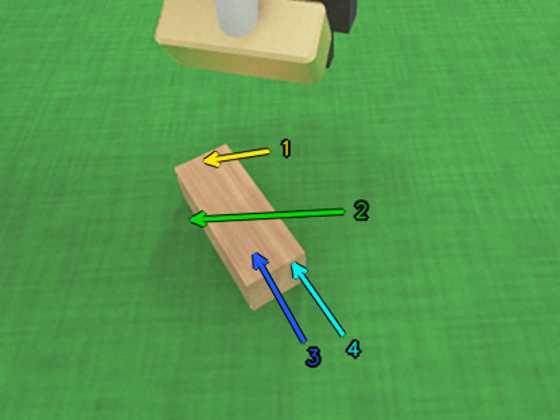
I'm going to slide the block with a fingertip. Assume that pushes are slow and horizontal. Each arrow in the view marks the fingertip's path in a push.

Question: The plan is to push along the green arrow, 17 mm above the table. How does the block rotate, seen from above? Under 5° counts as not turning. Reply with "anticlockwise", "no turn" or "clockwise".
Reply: clockwise
